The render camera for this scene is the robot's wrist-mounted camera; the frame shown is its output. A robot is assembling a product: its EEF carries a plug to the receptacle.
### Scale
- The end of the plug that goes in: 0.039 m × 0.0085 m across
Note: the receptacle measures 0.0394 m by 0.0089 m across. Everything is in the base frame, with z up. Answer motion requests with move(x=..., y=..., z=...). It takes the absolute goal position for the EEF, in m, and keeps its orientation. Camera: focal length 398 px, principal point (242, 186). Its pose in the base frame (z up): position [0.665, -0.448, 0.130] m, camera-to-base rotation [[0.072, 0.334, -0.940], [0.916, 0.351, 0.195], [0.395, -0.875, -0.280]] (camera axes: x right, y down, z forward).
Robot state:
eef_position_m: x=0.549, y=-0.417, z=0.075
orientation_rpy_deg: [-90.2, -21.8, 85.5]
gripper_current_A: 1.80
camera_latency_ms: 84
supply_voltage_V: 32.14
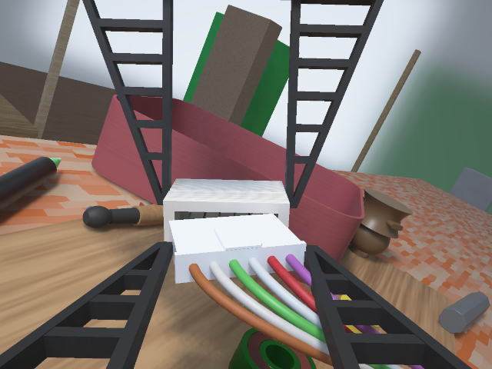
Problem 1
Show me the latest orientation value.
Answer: [-90.2, -21.8, 85.5]
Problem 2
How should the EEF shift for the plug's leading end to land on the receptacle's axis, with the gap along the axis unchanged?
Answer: move(x=0.549, y=-0.416, z=0.075)
